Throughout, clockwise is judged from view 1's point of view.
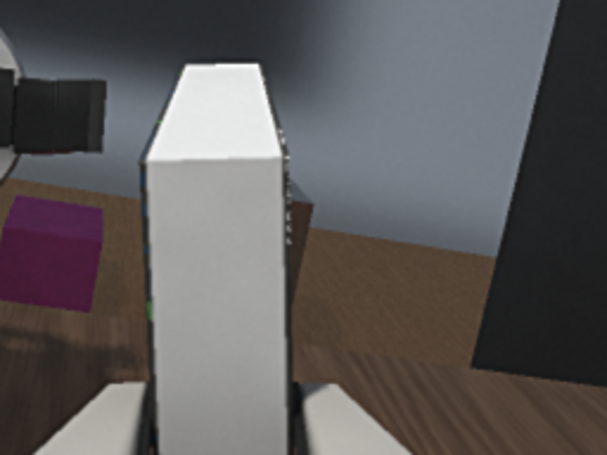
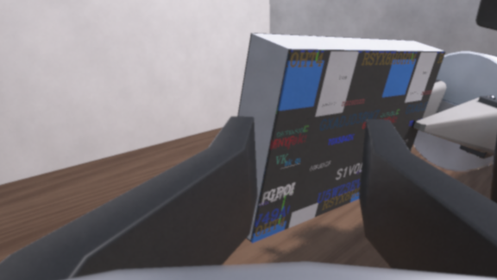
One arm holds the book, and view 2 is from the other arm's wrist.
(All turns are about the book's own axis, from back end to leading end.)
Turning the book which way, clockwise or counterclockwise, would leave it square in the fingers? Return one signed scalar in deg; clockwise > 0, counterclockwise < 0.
2
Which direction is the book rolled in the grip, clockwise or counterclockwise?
counterclockwise
